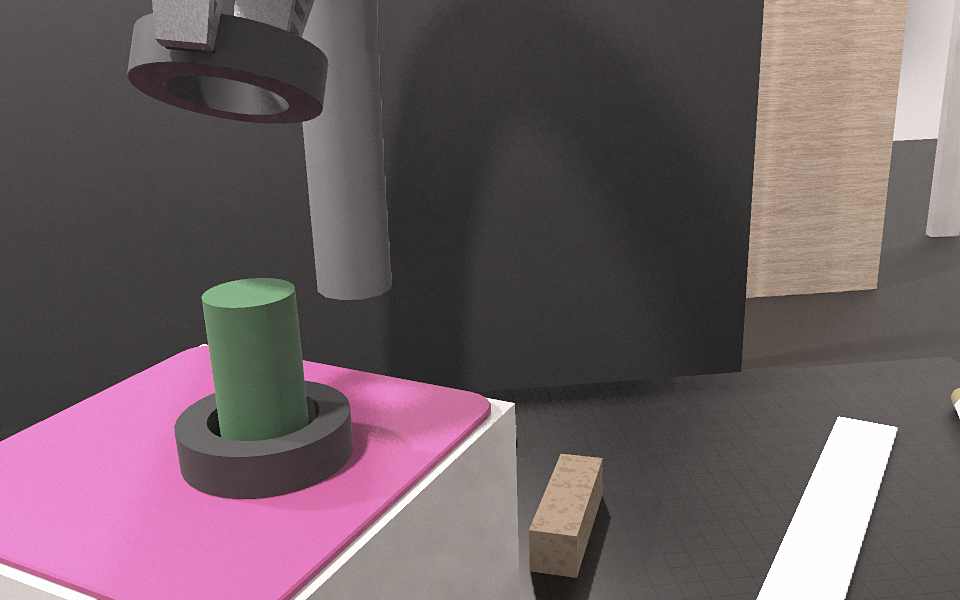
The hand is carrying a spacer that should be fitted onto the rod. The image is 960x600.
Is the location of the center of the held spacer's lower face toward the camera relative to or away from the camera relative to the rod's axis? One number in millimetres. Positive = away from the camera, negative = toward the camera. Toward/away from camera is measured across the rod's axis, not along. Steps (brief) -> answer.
Lower end at (227,96), rod at (248,292)
Gap along the axis ≈ 49.0 mm
Pushed straight on, it lands at (250,286)
Its miss has a component of 5.2 px away from the camera
Scale that way ≈ 1.18 px/mm
Offset = 5.2 / 1.18 = 4.4 mm
Answer: +4.4
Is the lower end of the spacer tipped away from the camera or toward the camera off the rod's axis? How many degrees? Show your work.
If it were straight, the spacer would be seen about 83° from end-on
It's seen about 105° from end-on
Its upper end leans 105 - 83 = 22° away from the camera, so its lower end points toward the camera
Answer: 22° toward
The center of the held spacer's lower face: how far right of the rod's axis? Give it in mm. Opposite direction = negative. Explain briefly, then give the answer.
Lower end at (227,96), rod at (248,292)
Gap along the axis ≈ 49.0 mm
Pushed straight on, it lands at (250,286)
Its miss has a component of 2.2 px right
Scale that way ≈ 3.97 px/mm
Offset = 2.2 / 3.97 = 0.6 mm
Answer: +0.6
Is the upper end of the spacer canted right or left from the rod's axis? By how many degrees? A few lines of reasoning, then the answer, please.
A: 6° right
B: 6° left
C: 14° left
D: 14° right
Lower end at (227,96)
10 mm back along its center line: (232,56)
If it were straight, that would be at (222,54)
The difference has a component of 10.1 px right
At about 4.24 px/mm, that's 10.1 / 4.24 = 2.4 mm
Its upper end leans asin(2.4 / 10) = 14° that way, so its lower end points left
Answer: D
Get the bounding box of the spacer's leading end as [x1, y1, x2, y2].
[127, 63, 322, 124]
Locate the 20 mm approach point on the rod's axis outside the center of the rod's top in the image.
(239,216)
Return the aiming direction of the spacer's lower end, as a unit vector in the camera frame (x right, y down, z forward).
[-0.11, 0.99, -0.09]
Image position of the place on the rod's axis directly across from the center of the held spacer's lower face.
(225,98)
